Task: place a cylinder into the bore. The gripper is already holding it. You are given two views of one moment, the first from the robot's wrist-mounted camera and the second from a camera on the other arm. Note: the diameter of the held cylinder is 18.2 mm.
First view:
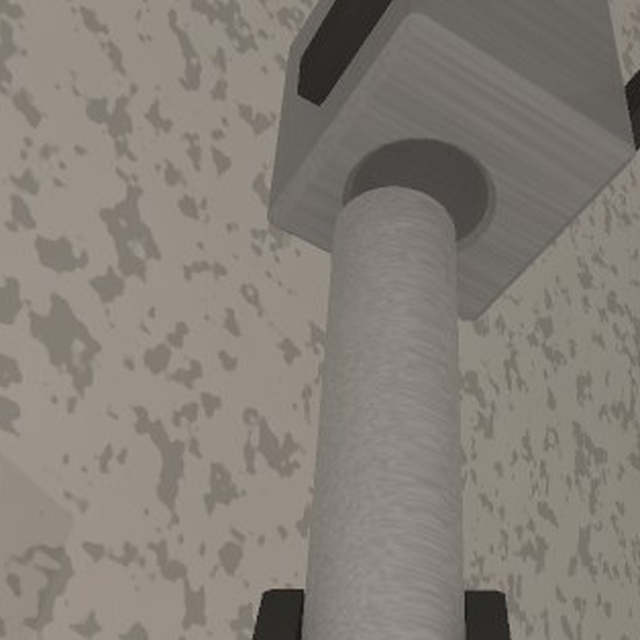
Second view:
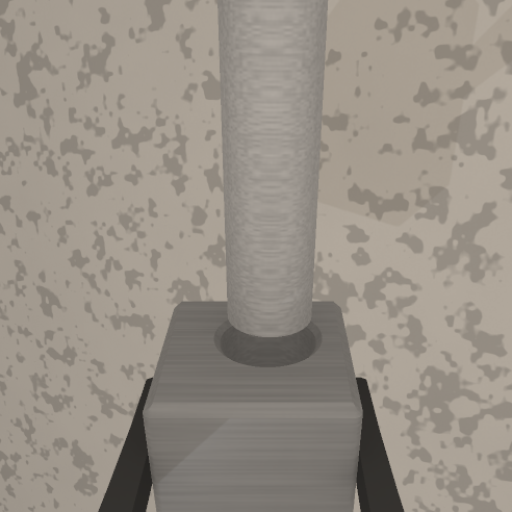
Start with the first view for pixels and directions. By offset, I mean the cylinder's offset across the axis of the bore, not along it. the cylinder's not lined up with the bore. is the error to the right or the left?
to the left
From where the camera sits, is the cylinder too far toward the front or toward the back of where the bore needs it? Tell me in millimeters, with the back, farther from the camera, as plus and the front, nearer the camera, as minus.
+5.1 mm
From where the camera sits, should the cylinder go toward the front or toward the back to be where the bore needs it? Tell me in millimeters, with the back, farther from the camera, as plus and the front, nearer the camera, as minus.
-5.1 mm
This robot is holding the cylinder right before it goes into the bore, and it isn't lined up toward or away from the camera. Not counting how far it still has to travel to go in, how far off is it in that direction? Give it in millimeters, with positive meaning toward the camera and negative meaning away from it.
-5.1 mm
